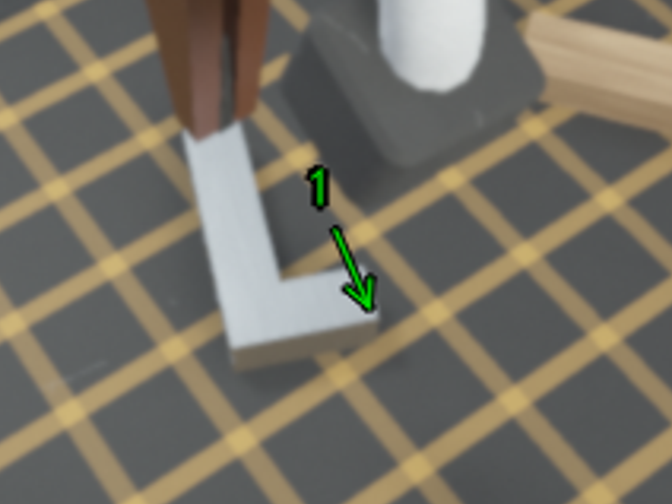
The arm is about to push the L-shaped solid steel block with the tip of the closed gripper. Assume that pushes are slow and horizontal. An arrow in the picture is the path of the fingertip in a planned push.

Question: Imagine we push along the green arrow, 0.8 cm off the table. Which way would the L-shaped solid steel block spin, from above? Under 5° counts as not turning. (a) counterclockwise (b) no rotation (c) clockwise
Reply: c

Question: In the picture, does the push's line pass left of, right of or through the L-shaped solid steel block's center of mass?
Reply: Right of it

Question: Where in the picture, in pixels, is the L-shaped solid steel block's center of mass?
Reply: (257, 258)

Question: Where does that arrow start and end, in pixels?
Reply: From (335, 229) to (368, 306)
